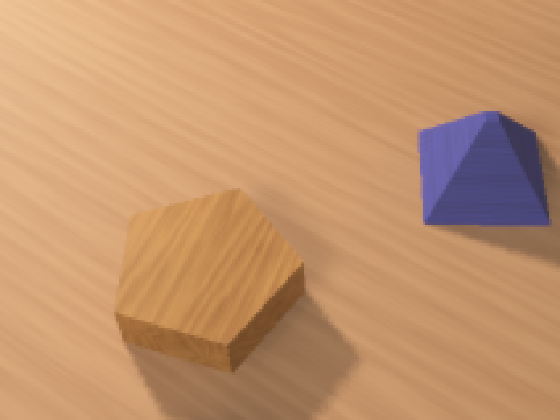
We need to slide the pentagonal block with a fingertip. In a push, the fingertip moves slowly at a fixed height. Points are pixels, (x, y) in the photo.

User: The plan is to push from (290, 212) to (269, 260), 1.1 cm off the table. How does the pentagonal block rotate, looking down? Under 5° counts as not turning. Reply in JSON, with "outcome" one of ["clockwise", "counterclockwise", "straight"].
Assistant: {"outcome": "clockwise"}
